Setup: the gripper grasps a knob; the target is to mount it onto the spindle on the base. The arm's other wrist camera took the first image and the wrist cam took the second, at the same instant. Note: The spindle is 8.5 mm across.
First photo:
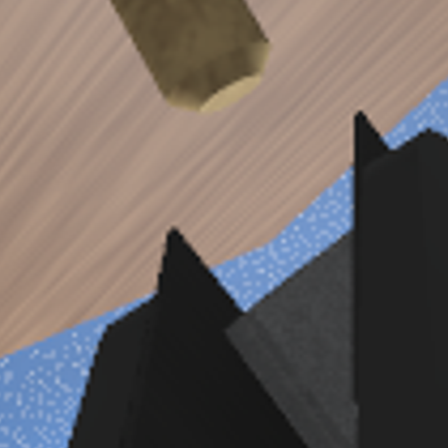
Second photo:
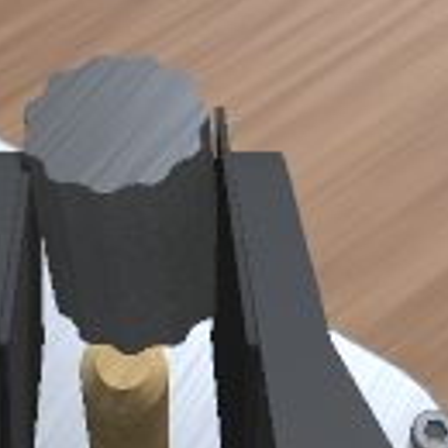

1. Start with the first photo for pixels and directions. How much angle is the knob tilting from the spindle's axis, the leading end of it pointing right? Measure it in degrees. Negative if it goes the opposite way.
-7
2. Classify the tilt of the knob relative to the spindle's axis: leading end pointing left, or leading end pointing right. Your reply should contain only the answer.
left
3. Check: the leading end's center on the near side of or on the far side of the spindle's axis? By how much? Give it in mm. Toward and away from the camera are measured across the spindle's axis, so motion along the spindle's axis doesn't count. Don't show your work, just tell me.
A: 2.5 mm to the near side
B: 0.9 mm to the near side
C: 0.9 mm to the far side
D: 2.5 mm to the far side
D
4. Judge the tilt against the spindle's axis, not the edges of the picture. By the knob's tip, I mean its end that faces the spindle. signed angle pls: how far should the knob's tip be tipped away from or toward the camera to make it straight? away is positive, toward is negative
+10°
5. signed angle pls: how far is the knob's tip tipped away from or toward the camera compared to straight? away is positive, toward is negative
-10°
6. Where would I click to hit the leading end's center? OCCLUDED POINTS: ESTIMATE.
(309, 264)
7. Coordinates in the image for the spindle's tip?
(230, 94)
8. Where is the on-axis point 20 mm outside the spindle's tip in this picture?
(372, 344)
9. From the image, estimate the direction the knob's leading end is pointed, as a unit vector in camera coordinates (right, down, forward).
[-0.60, -0.79, 0.11]
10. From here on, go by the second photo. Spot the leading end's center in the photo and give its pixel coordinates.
(138, 282)
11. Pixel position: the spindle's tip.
(123, 363)
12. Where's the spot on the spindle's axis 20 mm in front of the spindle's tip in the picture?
(116, 267)
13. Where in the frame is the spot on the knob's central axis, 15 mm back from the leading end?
(121, 168)
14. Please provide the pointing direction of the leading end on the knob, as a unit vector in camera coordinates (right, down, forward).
[0.11, 0.77, 0.62]
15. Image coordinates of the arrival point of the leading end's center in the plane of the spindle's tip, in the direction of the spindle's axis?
(141, 341)
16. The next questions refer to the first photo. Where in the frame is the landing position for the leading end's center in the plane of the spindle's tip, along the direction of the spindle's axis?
(222, 109)
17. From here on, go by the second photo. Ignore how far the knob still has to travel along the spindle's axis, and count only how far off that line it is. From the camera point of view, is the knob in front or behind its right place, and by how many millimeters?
Behind, 2.0 mm
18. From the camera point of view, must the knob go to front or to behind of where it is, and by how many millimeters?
To front, 2.0 mm
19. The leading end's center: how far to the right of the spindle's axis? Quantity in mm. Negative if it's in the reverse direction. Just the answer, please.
1.8
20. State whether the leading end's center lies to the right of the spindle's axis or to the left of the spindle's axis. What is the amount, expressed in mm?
1.8 mm right
